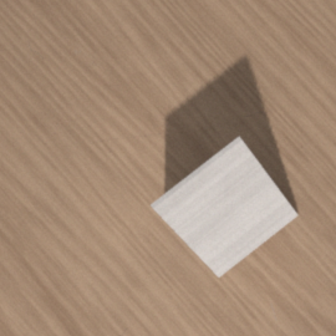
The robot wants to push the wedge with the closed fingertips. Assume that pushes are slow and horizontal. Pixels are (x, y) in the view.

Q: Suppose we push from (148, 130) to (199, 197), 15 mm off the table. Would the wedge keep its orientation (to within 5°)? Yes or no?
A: No
